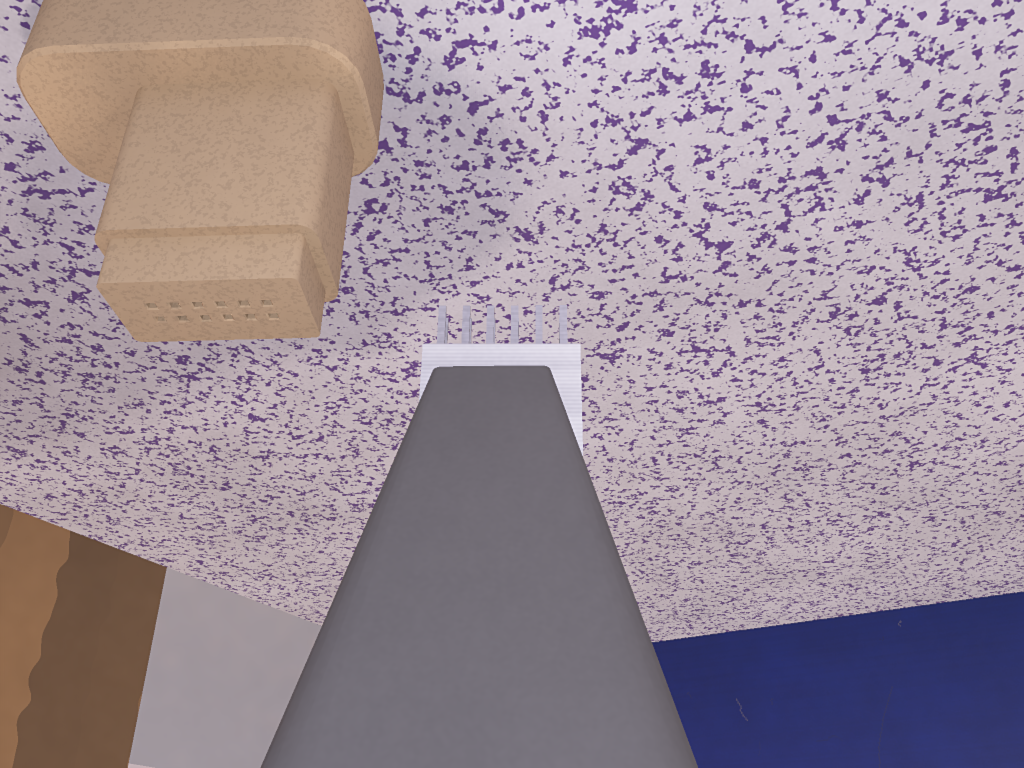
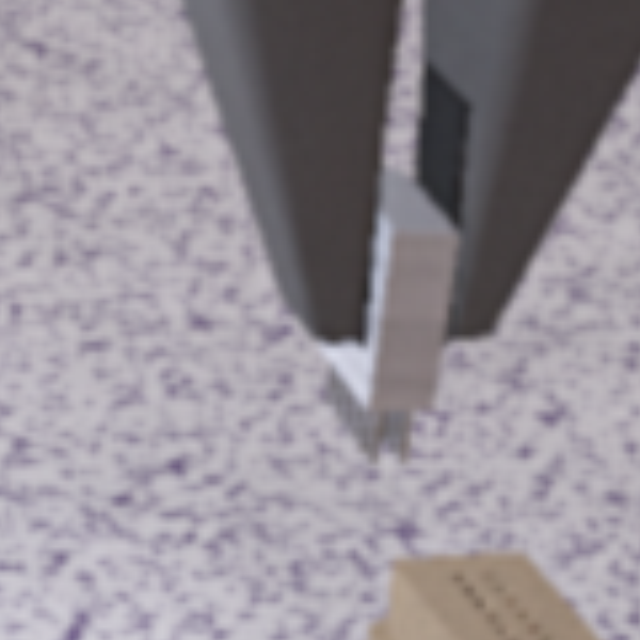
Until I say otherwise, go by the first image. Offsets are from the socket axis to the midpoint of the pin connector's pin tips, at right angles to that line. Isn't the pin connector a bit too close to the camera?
Yes

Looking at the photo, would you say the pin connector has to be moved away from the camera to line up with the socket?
Yes

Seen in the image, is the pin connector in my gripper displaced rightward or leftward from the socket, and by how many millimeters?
Rightward, 43 mm

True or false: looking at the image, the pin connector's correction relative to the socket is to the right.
False

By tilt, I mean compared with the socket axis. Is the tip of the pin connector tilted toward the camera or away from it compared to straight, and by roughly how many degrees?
Toward the camera, 3°
